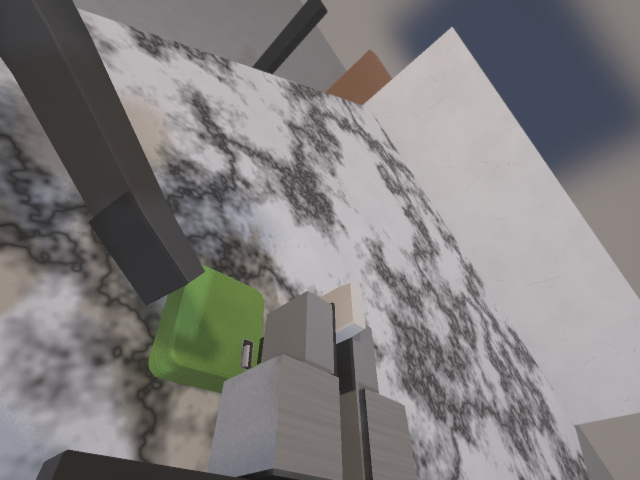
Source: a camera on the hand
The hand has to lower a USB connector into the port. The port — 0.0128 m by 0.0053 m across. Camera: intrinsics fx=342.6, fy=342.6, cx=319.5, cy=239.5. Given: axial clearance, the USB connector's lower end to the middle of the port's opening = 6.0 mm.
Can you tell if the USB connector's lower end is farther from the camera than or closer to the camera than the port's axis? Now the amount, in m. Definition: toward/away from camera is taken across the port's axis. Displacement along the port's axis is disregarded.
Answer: 0.003 m farther
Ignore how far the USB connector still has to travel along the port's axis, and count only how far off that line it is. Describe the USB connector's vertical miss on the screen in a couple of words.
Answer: Too far down
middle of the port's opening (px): [247, 354]
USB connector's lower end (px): [262, 353]
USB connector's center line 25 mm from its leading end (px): [301, 333]
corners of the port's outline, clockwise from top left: [243, 338], [253, 342], [250, 370], [240, 367]
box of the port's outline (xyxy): [240, 338, 253, 370]
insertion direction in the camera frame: [-0.72, 0.48, 0.50]
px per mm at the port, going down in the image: 2.3
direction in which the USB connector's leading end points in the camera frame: [-0.72, 0.48, 0.50]
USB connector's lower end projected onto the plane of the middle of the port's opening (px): [253, 357]
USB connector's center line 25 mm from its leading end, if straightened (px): [301, 333]
